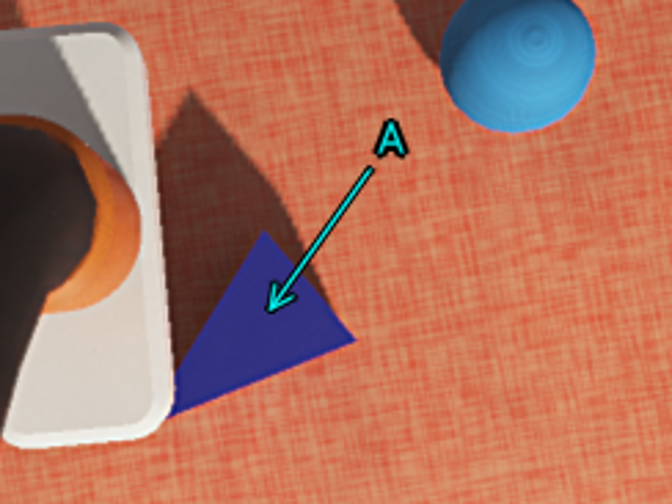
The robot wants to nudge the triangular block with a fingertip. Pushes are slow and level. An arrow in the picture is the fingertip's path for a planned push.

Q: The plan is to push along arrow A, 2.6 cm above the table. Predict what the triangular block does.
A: It slides along with almost no turn.

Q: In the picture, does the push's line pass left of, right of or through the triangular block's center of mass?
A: Through it

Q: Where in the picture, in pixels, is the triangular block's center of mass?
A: [254, 330]

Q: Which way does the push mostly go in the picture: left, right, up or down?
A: down

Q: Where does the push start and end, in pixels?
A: From [369, 169] to [270, 308]
